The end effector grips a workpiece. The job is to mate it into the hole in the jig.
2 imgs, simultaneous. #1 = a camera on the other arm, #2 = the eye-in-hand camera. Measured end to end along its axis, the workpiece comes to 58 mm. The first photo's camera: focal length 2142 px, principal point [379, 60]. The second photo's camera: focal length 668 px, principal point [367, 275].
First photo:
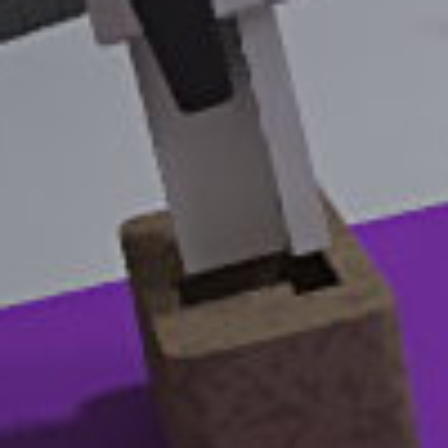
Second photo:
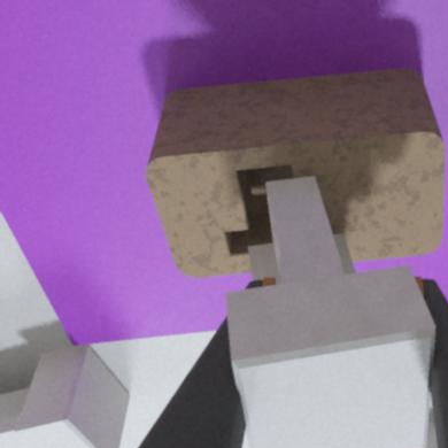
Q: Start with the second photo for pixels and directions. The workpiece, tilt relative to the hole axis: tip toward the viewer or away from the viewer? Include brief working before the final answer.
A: Tip at [294, 221]
50 mm back along its center line: [332, 378]
If it were straight, that would be at [297, 390]
The difference has a component of 10.1 px toward the viewer
At about 3.45 px/mm, that's 10.1 / 3.45 = 2.9 mm
Its rear end leans asin(2.9 / 50) = 3° that way, so its tip points away from the viewer
So: Away
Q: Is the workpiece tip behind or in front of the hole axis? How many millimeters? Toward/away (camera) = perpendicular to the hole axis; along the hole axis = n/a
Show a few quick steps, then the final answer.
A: The second photo: tip at [294, 221], hole at [272, 211]
The first photo: tip at [253, 249], hole at [252, 275]
Let g be the gap along the axis, d the offset away from the second photo's camera, and s the offset to the right in the second photo
s ≈ 5.3 mm
In the second photo it looks 2.1 mm out along the axis: 0.61 g + 0.8 d - 0.02 s = 2.1
In the first photo it looks 4.2 mm out along the axis: 0.93 g - 0.01 d + 0.36 s = 4.2
Solving: g = 2.5 mm, d = 0.9 mm
So: Behind, 0.9 mm
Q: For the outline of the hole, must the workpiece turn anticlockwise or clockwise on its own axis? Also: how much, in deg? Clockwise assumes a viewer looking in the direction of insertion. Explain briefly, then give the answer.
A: Across its tip, its midline runs from [244, 227] to [342, 214]
Matched to the hole, that would run from [245, 229] to [342, 212]
So it's rolled about 3° clockwise
So: Anticlockwise, 3 deg
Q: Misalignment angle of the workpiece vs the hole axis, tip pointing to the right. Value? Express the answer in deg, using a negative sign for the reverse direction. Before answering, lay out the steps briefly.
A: Tip at [294, 221]
50 mm back along its center line: [332, 378]
If it were straight, that would be at [297, 390]
The difference has a component of 34.0 px to the right
At about 5.52 px/mm, that's 34.0 / 5.52 = 6.2 mm
Its rear end leans asin(6.2 / 50) = 7° that way, so its tip points to the left
So: -7
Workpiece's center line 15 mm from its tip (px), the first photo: [231, 161]
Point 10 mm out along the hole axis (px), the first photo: [241, 218]
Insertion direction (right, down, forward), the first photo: [0.16, 0.95, 0.28]
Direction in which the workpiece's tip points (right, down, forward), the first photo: [0.23, 0.96, 0.16]
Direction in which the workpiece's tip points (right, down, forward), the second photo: [-0.22, -0.63, 0.75]
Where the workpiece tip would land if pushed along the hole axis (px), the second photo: [294, 214]
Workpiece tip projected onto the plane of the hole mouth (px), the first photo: [256, 263]
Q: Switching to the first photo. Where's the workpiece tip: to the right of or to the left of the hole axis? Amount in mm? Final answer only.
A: Right, 1.0 mm
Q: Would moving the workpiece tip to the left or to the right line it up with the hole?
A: Left
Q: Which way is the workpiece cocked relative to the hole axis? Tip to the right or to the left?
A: Right
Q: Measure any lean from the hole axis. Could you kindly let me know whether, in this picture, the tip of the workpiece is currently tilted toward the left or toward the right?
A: The tip is tilted toward the right.
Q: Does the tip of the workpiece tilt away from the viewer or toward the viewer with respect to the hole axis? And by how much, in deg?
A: Toward, 7 deg
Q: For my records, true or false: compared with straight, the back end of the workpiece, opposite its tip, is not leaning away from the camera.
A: False
